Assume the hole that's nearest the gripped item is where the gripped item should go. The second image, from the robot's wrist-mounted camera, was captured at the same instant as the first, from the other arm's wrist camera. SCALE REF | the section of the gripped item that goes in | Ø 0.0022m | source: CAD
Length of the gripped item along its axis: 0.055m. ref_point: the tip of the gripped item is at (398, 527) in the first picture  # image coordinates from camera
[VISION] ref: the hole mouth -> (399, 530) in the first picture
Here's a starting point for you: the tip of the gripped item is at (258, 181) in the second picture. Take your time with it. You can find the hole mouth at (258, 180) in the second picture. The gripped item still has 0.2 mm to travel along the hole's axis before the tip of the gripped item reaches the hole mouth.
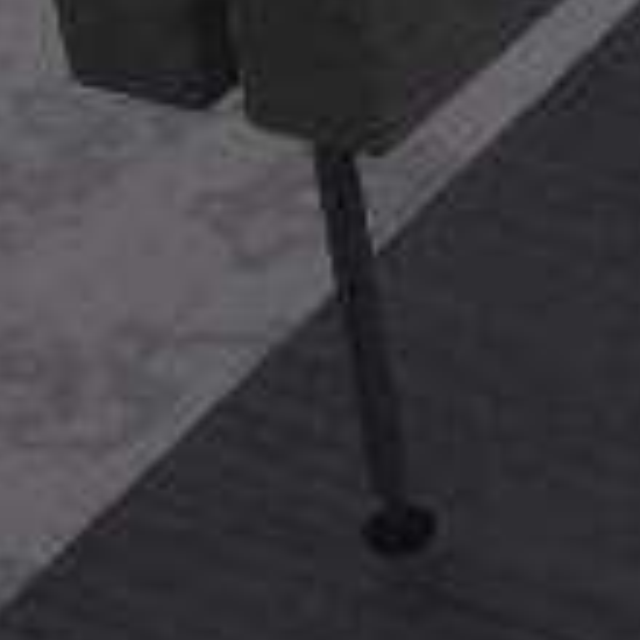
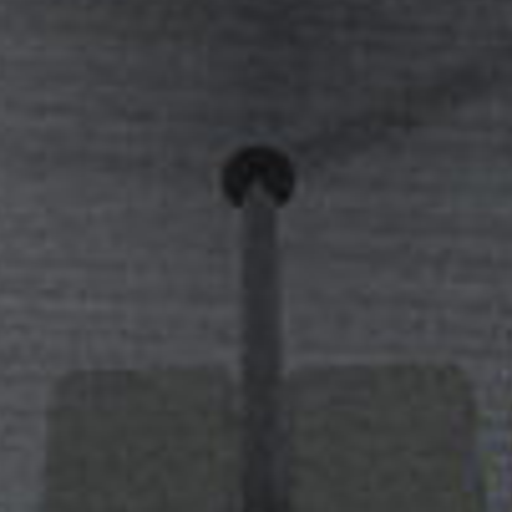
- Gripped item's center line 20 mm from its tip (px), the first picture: (346, 227)
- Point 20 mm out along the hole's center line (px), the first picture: (332, 253)
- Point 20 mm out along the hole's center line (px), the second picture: (251, 344)
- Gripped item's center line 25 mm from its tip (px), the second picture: (261, 444)
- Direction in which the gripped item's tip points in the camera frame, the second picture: [-0.04, -0.32, 0.95]
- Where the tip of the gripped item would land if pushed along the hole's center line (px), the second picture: (258, 180)
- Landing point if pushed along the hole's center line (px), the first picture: (399, 530)
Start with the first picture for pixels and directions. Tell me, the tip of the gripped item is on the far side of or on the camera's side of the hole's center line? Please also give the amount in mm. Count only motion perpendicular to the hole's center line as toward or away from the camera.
0.0 mm
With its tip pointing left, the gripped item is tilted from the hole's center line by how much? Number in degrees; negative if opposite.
+3.0
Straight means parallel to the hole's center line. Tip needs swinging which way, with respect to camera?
Away from the camera.
